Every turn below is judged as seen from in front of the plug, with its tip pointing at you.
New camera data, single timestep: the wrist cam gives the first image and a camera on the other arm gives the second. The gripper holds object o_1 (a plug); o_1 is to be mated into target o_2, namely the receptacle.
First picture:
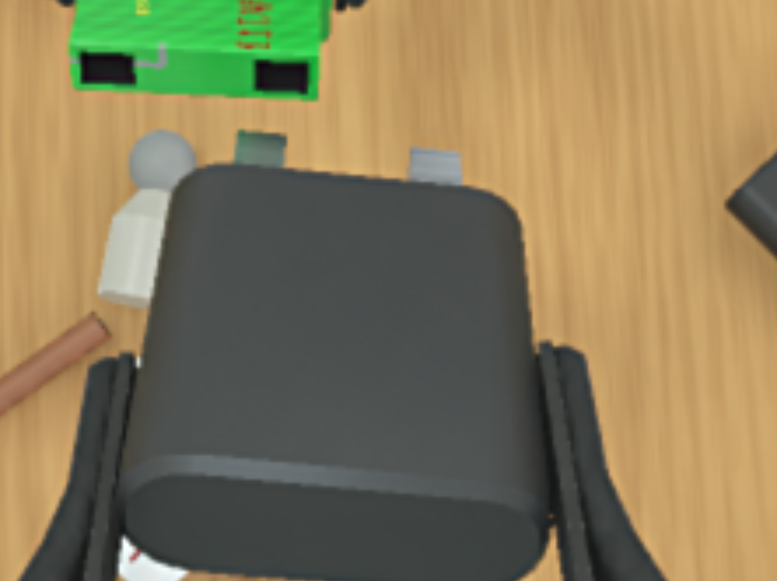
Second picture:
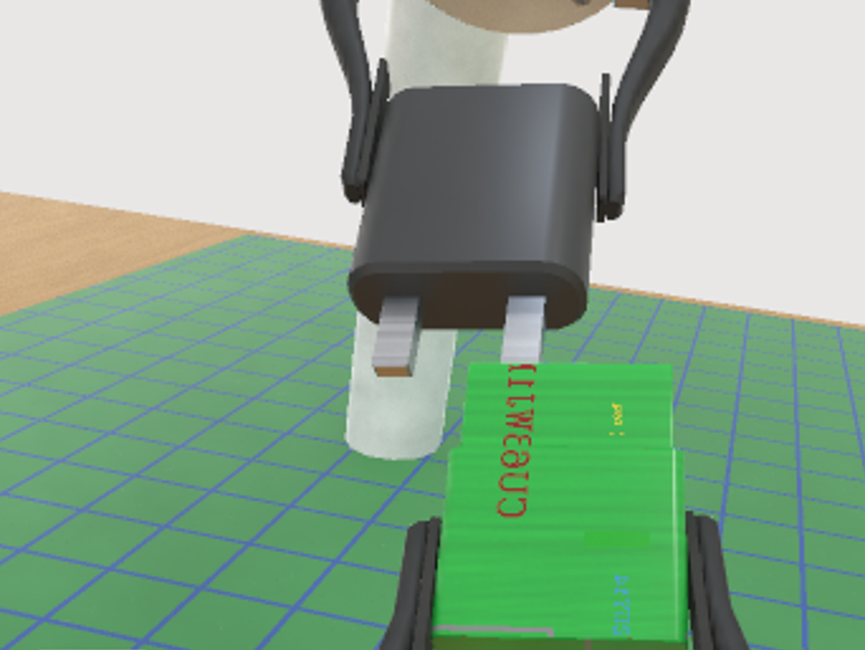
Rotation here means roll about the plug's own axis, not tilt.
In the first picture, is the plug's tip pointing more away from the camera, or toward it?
away
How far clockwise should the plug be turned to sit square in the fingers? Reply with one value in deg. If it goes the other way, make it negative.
8
